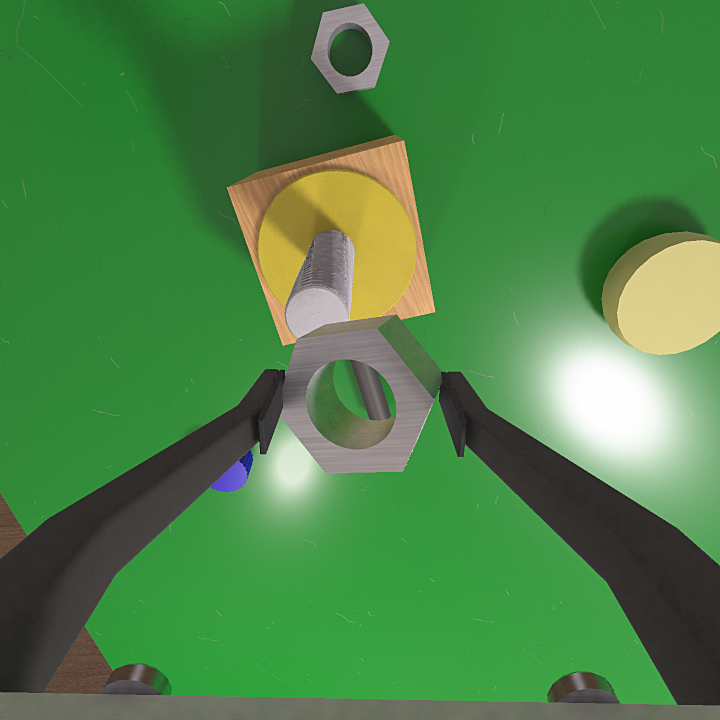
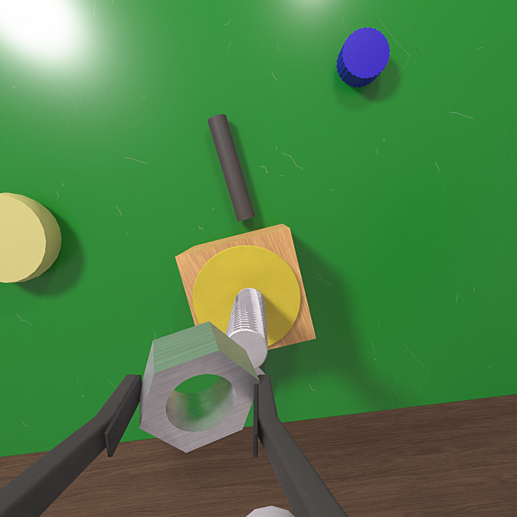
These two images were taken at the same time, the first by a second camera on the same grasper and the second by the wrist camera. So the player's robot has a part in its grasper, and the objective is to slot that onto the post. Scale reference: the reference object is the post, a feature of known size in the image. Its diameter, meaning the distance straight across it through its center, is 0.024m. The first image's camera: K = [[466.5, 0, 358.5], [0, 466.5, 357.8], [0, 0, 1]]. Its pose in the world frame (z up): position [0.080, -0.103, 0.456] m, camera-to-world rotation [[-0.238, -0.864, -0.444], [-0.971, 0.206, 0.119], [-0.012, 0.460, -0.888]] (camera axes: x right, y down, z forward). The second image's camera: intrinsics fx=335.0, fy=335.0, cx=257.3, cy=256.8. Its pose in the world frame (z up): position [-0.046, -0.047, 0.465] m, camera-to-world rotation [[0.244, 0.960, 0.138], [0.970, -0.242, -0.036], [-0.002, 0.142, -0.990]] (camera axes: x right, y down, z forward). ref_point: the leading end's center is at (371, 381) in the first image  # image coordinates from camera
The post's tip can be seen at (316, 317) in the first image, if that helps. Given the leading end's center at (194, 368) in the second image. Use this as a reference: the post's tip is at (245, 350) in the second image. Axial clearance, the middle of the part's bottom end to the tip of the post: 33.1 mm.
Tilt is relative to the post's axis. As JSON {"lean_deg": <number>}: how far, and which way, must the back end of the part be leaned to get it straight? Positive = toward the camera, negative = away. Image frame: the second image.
{"lean_deg": 7}
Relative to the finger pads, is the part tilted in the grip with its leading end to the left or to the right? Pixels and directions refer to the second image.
Left
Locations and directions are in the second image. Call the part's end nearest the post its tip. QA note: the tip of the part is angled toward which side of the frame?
Left
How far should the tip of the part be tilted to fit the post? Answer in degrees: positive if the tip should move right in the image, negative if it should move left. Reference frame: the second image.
+20°
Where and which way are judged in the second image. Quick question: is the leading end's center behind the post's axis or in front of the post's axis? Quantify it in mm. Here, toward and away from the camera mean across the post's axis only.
2.3 mm in front
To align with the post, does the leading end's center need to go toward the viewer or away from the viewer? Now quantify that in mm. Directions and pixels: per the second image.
2.3 mm away
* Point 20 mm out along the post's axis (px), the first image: (310, 341)
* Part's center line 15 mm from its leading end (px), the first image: (356, 398)
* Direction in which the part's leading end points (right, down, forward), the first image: [0.31, -0.26, 0.92]
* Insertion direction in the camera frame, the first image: [0.01, -0.46, 0.89]
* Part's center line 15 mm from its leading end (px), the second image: (199, 393)
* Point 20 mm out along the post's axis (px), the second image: (243, 369)
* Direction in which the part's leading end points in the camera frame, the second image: [-0.30, -0.32, 0.90]
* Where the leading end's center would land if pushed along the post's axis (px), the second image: (206, 337)
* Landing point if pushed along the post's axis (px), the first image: (370, 335)
